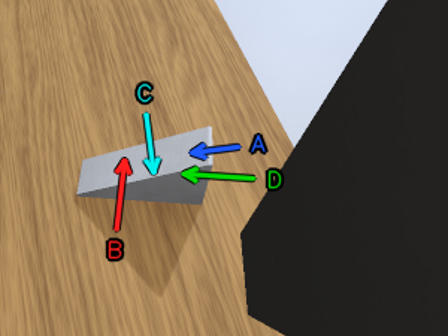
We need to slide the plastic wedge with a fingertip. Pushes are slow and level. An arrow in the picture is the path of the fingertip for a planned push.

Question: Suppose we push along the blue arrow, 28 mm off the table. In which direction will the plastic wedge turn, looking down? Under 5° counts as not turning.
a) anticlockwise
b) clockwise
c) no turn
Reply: c
